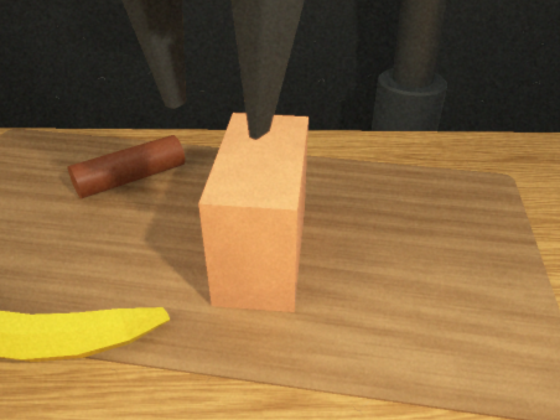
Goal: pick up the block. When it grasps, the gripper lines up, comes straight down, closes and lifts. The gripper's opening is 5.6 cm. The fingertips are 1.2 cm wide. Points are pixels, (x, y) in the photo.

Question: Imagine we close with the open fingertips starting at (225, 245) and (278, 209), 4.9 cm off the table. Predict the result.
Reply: A finger hits the block on the way in.
